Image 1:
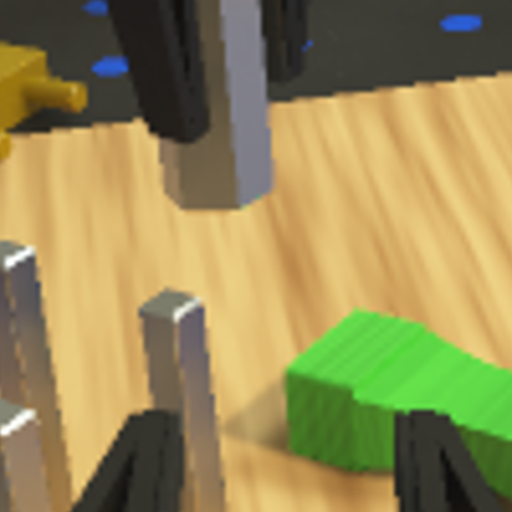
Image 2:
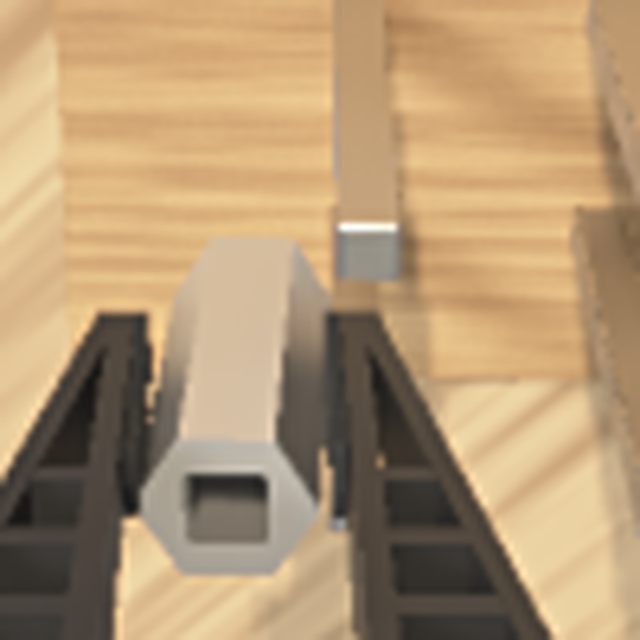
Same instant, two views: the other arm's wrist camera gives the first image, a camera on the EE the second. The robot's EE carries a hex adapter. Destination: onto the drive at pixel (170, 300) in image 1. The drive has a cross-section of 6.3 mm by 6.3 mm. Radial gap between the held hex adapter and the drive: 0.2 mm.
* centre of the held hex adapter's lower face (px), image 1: (219, 192)
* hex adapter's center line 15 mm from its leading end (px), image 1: (208, 85)
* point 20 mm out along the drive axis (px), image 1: (152, 162)
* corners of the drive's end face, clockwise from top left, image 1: (141, 304), (167, 287), (198, 296), (172, 313)
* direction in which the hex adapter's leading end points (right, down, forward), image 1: [0.07, 0.88, 0.47]
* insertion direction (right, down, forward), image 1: [0.08, 0.86, 0.50]
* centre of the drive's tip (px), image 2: (368, 254)
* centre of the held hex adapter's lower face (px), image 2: (253, 297)
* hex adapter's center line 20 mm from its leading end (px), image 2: (239, 410)
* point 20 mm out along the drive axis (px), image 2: (372, 353)
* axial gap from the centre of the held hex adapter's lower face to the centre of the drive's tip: 0.0113 m
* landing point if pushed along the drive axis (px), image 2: (256, 244)
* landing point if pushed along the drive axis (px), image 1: (227, 267)

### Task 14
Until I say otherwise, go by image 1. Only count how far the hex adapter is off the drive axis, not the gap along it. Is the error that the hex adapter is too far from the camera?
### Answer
Yes

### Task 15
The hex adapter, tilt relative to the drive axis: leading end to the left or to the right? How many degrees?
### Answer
1° left

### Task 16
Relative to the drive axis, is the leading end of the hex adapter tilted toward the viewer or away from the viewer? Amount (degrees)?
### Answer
2° toward
